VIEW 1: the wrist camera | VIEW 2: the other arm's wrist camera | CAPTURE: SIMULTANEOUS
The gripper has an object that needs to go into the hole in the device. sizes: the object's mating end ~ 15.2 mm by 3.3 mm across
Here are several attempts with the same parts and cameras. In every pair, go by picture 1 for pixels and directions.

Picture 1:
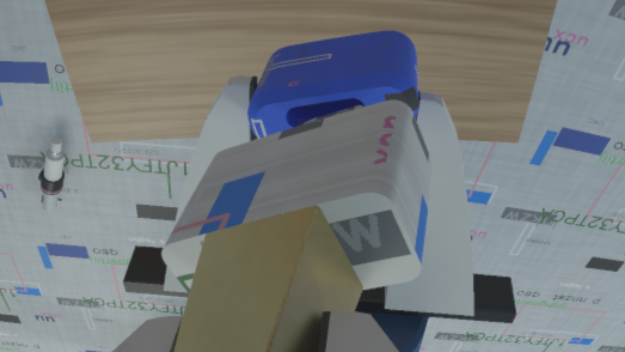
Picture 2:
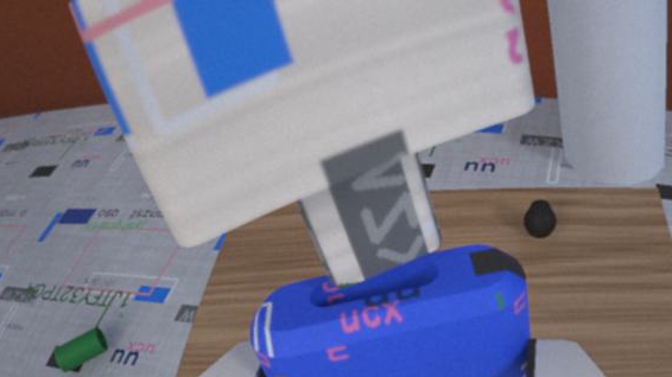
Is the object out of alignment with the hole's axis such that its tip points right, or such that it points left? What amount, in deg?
5.4° right

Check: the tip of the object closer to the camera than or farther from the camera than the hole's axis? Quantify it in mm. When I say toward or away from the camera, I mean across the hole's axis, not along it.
0.8 mm closer

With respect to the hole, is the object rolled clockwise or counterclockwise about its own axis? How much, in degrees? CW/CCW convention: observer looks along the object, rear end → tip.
11.4° counterclockwise

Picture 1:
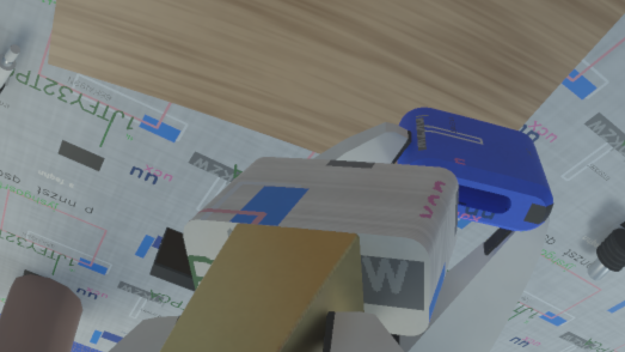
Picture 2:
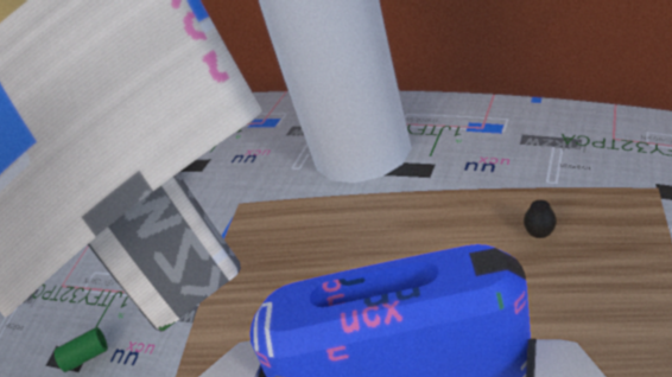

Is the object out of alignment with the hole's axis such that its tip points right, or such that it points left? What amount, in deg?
13.4° right

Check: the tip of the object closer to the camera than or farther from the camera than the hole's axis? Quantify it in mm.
11.6 mm closer

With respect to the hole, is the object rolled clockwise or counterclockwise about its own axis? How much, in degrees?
17.8° counterclockwise

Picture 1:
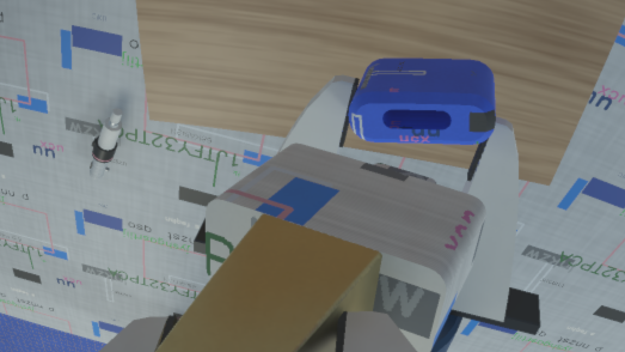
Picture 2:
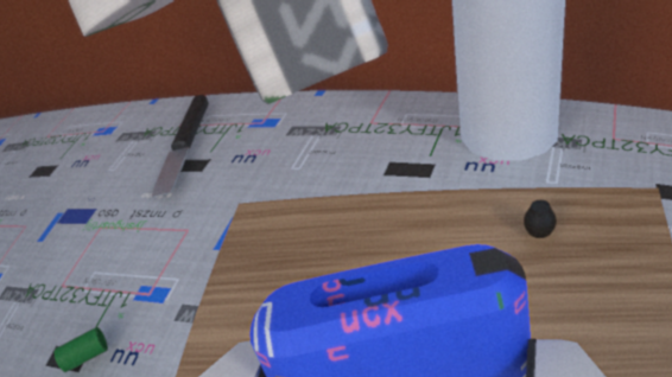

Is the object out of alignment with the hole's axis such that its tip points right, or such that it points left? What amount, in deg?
14.1° right

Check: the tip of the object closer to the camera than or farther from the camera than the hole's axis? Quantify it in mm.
0.0 mm

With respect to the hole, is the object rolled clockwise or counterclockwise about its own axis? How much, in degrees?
10.2° clockwise
